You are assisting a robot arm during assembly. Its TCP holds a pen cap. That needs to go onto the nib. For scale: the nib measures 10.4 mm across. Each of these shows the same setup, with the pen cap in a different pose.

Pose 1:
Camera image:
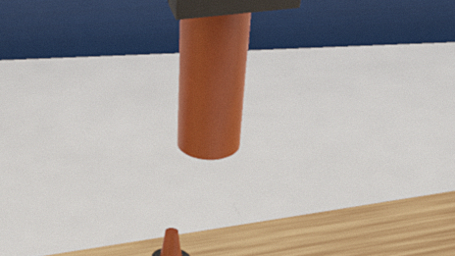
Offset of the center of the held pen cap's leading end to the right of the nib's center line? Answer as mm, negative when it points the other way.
7.4
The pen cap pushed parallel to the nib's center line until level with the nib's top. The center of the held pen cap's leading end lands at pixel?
(204, 231)

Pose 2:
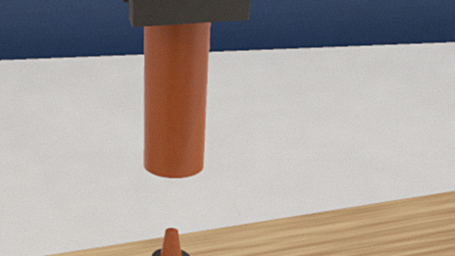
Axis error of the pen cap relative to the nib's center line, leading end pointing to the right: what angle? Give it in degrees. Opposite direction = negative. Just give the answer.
0
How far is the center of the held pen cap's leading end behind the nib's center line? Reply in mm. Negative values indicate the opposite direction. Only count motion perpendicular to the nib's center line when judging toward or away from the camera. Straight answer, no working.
0.0
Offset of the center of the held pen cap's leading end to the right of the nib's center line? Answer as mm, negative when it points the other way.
0.0
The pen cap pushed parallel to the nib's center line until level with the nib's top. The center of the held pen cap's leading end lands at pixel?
(171, 230)
